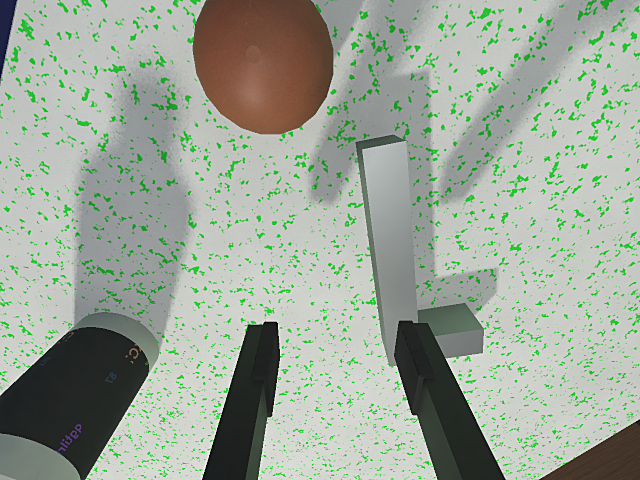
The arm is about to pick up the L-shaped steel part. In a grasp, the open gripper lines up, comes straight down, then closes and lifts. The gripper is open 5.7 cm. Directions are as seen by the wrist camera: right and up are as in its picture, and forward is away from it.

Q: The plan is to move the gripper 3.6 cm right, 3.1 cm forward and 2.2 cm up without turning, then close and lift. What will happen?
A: It's held firmly, and lifts cleanly.

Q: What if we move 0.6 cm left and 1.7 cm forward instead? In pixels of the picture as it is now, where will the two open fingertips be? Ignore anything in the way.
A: [272, 329] and [377, 328]

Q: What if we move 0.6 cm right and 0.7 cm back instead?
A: [290, 344] and [412, 343]

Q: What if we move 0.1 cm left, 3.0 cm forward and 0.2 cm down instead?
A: [284, 326] and [381, 325]

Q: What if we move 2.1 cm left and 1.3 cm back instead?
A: [228, 349] and [356, 348]

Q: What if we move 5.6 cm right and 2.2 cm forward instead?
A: [384, 327] and [485, 326]

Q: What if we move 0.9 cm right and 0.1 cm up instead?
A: [297, 338] and [414, 337]

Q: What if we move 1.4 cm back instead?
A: [274, 350] and [403, 348]
